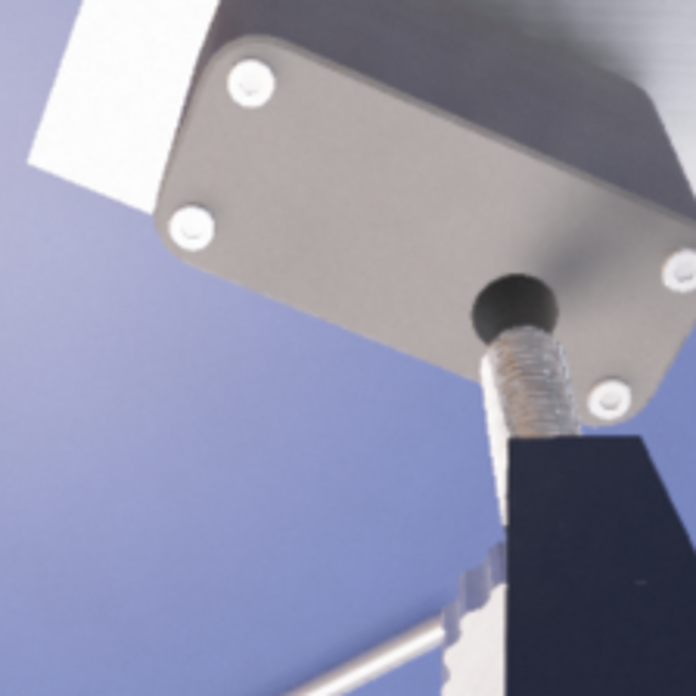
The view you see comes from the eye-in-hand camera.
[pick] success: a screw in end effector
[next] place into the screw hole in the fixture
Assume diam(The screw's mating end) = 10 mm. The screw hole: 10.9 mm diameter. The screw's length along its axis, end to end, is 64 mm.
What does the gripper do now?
It's lined up and straight, so guide it straight in.
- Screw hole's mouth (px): (514, 314)
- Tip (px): (523, 363)
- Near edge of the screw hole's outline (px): (508, 274)
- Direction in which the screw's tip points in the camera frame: [0.01, -0.54, 0.84]
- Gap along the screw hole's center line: 13 mm
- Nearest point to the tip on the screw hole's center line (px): (522, 360)
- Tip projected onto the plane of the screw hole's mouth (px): (515, 316)
